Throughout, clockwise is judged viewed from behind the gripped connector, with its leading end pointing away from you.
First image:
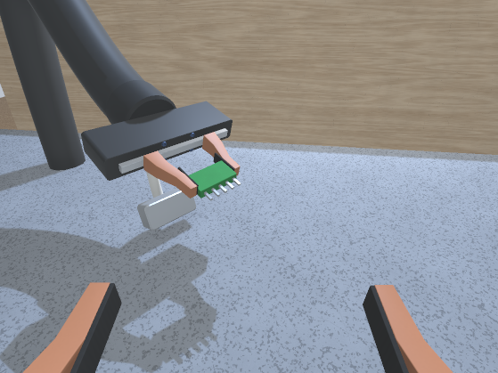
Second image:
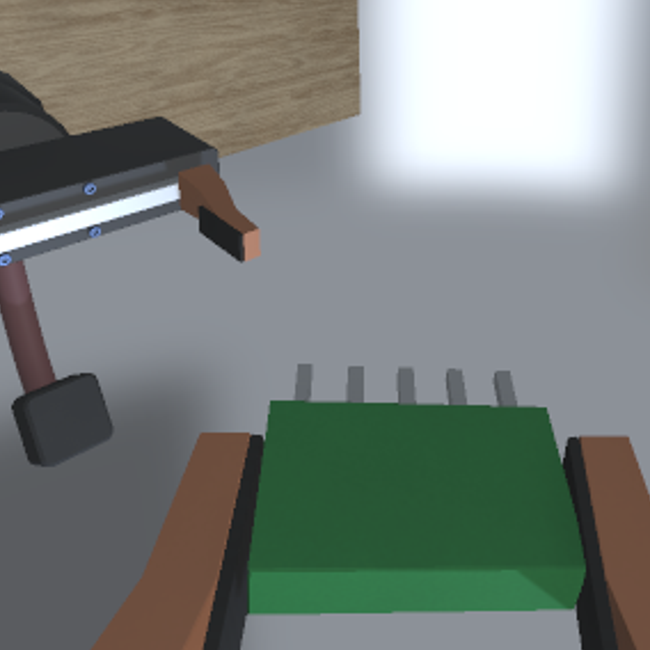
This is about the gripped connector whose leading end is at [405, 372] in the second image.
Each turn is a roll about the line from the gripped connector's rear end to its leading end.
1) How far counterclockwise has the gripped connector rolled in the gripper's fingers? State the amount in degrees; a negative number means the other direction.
-6
